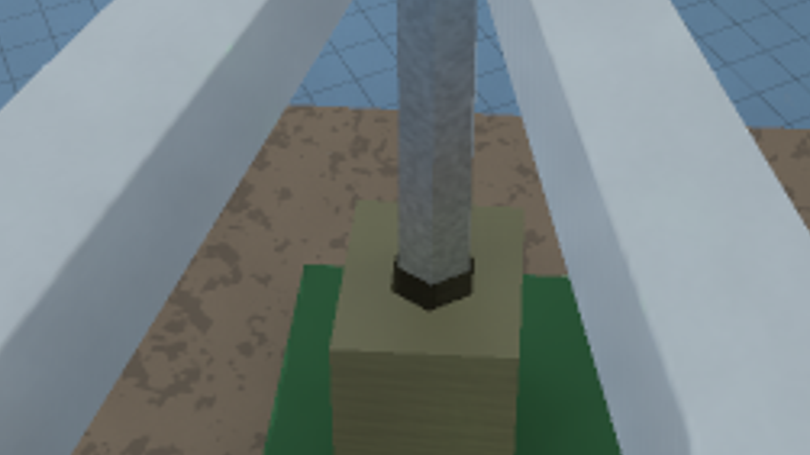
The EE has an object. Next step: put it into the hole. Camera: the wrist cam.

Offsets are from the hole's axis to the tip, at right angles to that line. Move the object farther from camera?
No
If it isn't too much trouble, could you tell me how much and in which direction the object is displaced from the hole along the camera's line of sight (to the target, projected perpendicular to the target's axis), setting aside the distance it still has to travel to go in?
2 mm away from the camera
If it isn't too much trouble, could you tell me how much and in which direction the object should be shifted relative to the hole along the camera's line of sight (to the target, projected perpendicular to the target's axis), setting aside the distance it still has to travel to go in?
2 mm toward the camera
